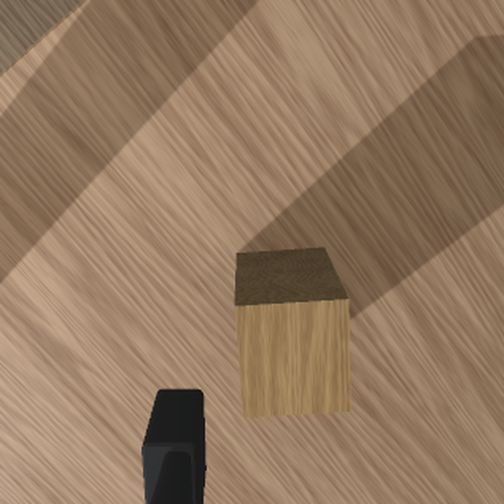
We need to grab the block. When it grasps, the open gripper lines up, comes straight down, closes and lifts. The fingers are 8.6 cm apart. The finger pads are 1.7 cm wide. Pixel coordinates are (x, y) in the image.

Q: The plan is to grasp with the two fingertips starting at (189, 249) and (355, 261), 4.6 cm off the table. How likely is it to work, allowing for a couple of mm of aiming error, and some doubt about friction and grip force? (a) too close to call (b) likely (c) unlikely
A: c
